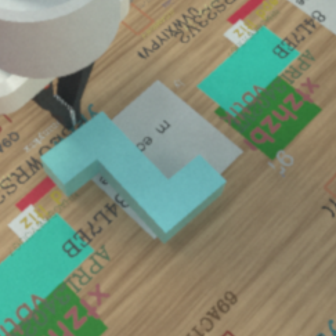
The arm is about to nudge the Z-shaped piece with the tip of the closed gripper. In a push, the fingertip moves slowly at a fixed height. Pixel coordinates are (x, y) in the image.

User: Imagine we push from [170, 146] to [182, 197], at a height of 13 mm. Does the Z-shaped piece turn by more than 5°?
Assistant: Yes
